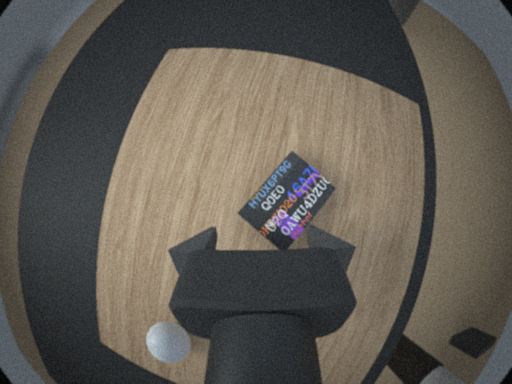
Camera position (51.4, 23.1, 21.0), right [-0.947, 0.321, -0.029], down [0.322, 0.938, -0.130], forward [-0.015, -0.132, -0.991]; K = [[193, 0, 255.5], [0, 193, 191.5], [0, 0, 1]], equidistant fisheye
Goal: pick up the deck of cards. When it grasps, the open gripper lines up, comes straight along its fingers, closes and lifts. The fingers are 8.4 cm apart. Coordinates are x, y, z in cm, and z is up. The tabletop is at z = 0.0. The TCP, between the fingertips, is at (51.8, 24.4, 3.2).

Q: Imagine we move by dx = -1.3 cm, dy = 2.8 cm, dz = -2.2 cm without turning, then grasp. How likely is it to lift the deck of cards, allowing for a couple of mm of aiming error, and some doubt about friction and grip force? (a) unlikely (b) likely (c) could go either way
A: a
